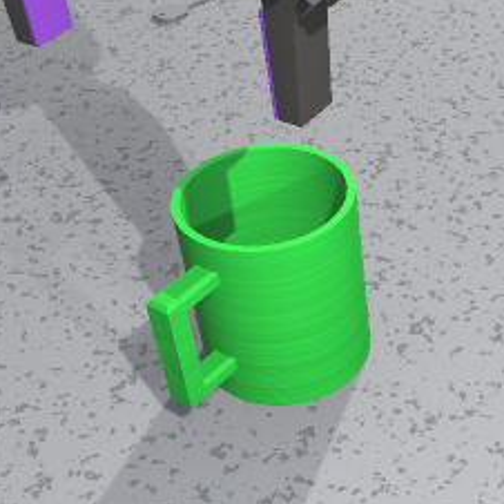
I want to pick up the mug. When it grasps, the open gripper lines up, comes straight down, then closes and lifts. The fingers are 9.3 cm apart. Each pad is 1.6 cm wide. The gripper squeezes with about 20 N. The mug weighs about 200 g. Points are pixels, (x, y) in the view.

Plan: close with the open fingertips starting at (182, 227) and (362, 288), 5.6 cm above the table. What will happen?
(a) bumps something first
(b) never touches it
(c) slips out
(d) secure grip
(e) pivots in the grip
d
